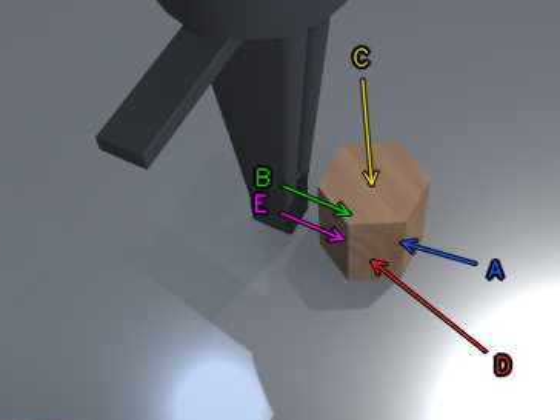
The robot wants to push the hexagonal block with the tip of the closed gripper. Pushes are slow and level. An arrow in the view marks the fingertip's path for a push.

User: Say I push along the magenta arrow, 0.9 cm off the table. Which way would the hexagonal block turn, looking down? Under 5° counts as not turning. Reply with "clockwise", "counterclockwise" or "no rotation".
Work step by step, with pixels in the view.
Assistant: The push goes from (280, 212) to (342, 239).
In the view, it goes mostly right.
The center of mass is at (372, 213). Projected to the push's height, it's at (371, 228).
The push's line passes below the center of mass.
Pushing right, below the center of mass, turns it counterclockwise.
Answer: counterclockwise
